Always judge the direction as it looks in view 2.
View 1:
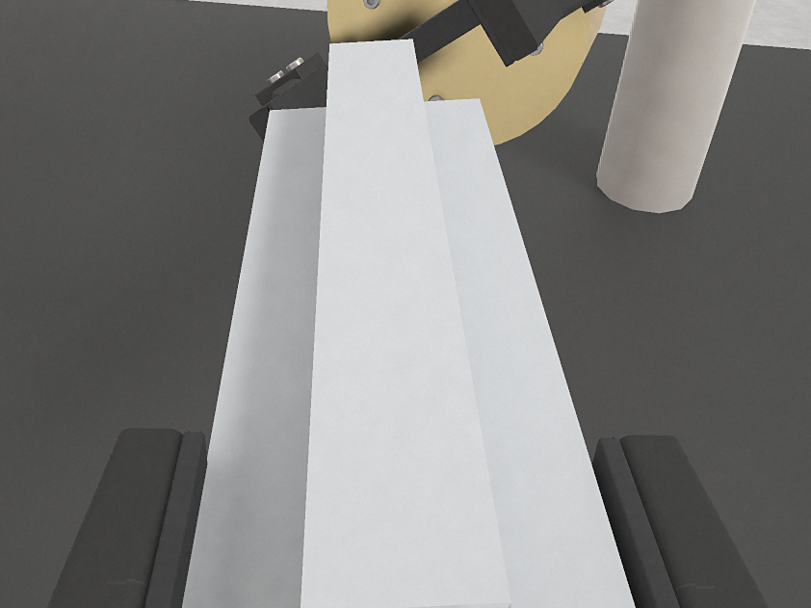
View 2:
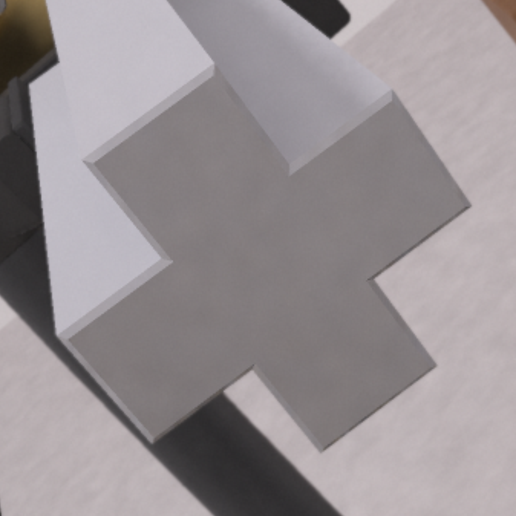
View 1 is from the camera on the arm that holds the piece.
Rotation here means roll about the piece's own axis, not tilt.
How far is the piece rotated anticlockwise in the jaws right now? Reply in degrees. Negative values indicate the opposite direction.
-5.1

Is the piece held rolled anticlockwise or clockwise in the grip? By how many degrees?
5.1° clockwise
